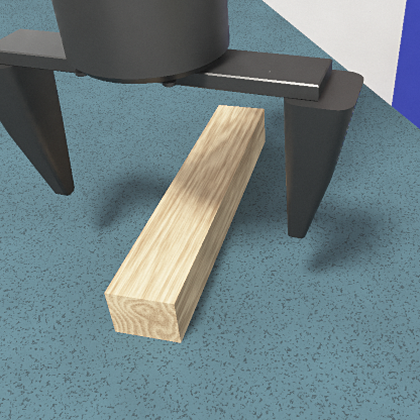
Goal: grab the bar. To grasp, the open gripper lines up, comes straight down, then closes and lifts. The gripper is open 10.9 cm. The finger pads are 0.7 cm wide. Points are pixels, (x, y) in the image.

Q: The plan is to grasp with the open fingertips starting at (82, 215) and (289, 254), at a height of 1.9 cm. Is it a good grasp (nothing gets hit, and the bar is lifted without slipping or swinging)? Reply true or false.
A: true
